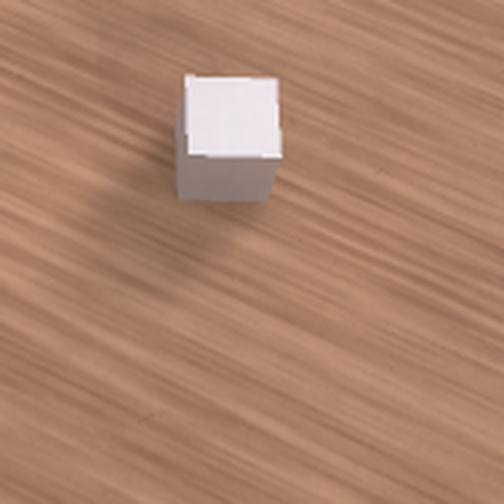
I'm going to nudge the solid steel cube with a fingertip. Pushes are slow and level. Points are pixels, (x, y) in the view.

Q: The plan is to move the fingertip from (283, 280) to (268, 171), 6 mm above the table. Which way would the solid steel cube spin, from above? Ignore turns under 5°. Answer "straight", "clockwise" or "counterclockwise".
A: counterclockwise

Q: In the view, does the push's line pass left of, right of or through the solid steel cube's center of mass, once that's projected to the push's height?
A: Right of it

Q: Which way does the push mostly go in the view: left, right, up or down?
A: up
